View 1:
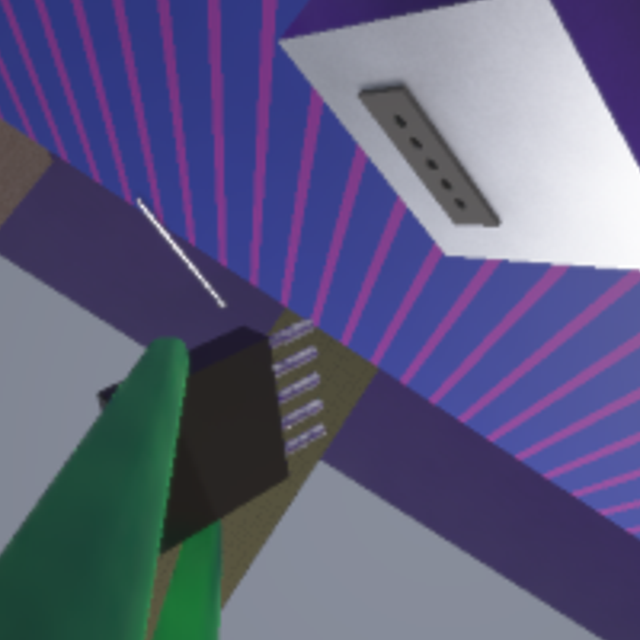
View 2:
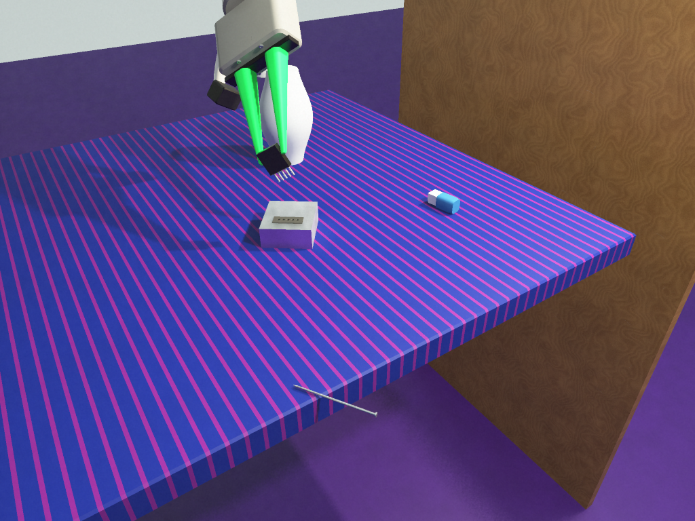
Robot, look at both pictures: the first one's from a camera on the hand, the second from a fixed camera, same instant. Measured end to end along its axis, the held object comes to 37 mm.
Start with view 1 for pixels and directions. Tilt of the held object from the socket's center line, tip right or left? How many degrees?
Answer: right, 23°
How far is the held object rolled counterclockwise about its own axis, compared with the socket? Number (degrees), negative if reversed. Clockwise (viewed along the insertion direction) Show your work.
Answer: Across its tip, its midline runs from (309, 318) to (322, 433)
Matched to the socket, that would run from (298, 315) to (333, 437)
So it's rolled about 15° clockwise
Final answer: -15
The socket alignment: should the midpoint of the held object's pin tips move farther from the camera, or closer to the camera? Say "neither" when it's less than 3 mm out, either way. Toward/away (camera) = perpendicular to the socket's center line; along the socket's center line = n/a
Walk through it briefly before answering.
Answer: View 1: tip at (316, 378), socket at (430, 164)
View 2: tip at (286, 178), socket at (287, 219)
Let g be the gap along the axis, d the offset away from view 1's camera, and s the offset to the right in view 1
s ≈ 4.3 mm
In view 1 it looks 38.9 mm out along the axis: 0.88 g + 0.48 d - 0.01 s = 38.9
In view 2 it looks 42.9 mm out along the axis: 0.86 g - 0.47 d + 0.18 s = 42.9
Solving: g = 46.6 mm, d = -4.3 mm
Final answer: farther
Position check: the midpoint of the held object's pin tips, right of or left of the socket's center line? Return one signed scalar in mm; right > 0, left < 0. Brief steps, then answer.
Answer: Tip at (316, 378), socket at (430, 164)
Gap along the axis ≈ 46.5 mm
Pushed straight in, it lands at (456, 169)
Its miss has a component of 24.5 px right
Scale that way ≈ 5.64 px/mm
Offset = 24.5 / 5.64 = 4.3 mm
Final answer: +4.3
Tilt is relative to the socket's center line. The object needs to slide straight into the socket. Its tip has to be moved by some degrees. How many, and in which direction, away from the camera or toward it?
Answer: 22 degrees, toward the camera.
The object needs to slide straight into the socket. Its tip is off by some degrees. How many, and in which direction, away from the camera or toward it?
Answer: 22 degrees, away from the camera.
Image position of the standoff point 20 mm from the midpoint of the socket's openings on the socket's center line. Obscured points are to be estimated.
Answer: (372, 248)
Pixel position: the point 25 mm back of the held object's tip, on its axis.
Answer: (194, 443)
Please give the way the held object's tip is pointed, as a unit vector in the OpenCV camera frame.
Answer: [0.65, -0.46, 0.60]
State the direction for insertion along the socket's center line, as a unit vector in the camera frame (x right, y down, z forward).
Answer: [0.51, -0.83, 0.23]
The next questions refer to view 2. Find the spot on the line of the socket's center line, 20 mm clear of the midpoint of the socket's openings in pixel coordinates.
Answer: (286, 203)
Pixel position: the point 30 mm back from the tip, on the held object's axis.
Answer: (270, 154)
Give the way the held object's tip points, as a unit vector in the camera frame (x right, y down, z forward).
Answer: [0.52, 0.76, 0.40]
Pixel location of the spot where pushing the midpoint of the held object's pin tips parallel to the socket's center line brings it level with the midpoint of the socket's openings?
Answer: (290, 216)
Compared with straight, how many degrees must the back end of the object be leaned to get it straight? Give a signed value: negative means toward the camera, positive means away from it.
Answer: -12°
